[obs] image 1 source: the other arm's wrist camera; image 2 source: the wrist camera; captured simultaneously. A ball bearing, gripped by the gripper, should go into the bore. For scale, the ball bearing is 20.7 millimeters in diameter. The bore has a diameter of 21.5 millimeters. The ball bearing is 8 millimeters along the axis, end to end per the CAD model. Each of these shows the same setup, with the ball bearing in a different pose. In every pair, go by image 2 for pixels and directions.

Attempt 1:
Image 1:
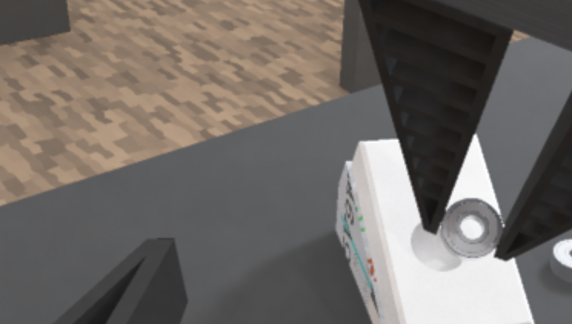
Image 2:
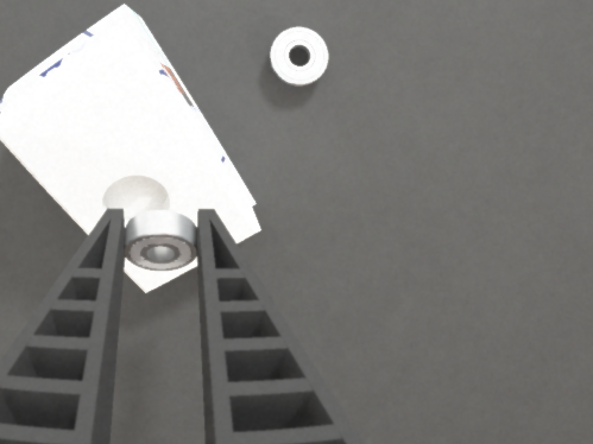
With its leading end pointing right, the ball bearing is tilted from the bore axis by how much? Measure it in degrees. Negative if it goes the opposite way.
6
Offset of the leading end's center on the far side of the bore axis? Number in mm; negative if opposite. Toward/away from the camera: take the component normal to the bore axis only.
-0.4

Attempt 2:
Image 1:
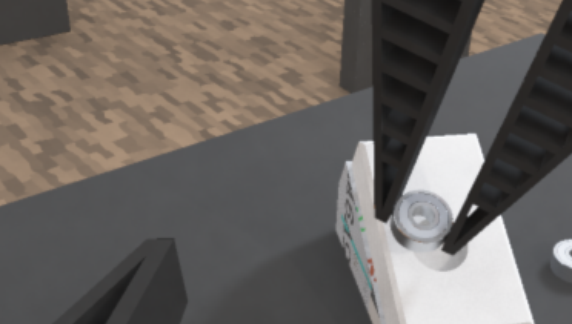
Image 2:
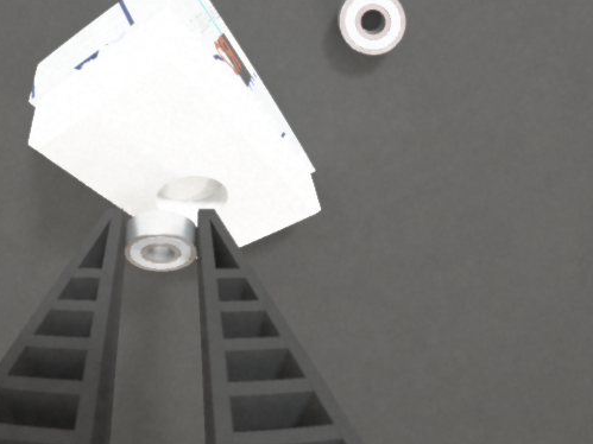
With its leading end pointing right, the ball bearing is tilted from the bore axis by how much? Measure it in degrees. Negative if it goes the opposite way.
3
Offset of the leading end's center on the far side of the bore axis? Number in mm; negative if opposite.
2.1

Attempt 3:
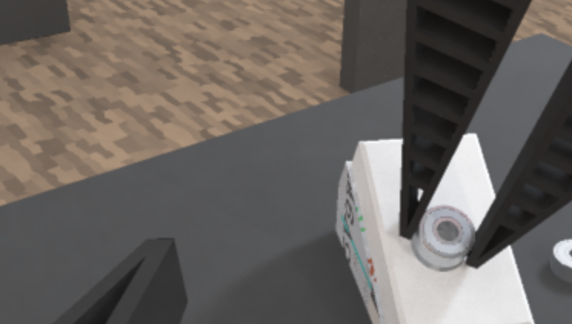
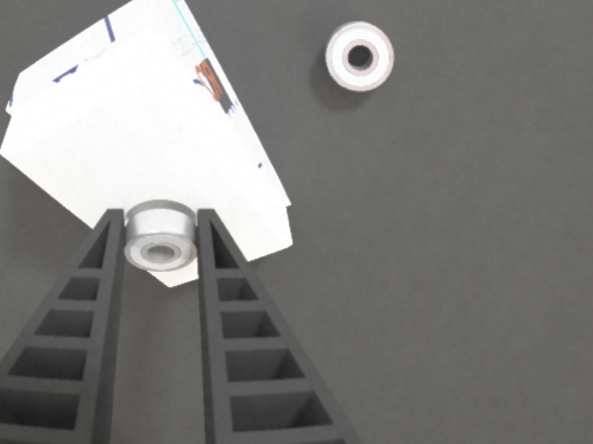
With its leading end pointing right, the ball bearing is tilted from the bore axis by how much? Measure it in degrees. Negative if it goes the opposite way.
0
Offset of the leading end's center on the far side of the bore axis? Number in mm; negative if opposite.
0.0
